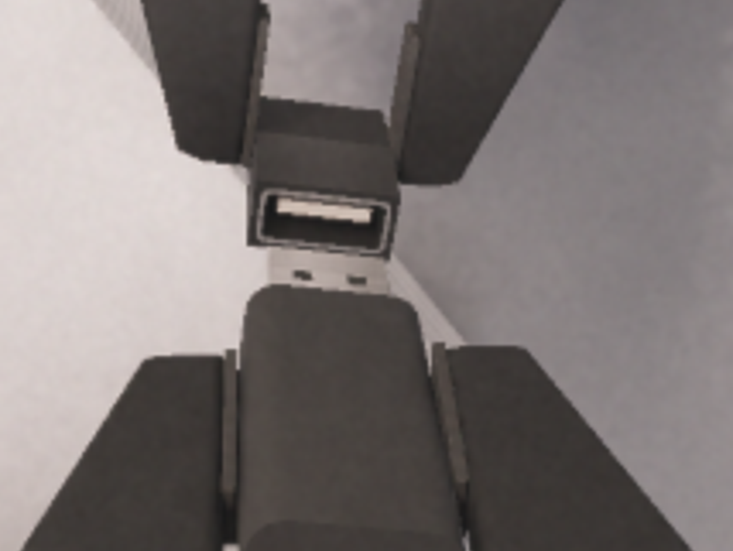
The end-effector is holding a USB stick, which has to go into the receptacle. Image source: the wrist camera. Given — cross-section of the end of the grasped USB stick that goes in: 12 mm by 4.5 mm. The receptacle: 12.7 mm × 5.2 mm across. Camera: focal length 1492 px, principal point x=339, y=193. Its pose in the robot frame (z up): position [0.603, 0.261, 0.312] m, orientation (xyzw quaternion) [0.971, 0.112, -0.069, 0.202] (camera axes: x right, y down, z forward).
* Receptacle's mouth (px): x=323, y=221
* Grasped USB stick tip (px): x=323, y=270
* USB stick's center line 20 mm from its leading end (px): x=333, y=377
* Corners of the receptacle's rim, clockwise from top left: x=266, y=192, x=387, y=206, x=379, y=250, x=259, y=237
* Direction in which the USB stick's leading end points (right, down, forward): [-0.05, -0.42, 0.90]
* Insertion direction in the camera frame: [-0.05, -0.42, 0.90]
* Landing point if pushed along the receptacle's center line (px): x=321, y=240
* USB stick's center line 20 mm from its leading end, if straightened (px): x=332, y=377
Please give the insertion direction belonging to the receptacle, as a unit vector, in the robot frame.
[-0.23, 0.00, -0.97]
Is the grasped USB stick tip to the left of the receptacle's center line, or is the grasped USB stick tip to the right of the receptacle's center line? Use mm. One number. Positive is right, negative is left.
-0.4
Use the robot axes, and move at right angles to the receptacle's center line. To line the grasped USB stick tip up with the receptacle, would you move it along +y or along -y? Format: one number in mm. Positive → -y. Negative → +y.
-2.2
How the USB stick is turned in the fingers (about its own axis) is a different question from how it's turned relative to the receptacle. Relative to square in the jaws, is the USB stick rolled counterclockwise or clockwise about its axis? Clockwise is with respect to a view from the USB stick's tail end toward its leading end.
Clockwise
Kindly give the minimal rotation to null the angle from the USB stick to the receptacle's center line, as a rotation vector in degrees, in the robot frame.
[0, 0, 0]
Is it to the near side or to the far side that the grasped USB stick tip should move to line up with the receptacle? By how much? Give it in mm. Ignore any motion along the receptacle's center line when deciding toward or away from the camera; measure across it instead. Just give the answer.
2.1 mm to the near side
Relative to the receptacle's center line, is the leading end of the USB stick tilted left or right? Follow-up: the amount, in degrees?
0°
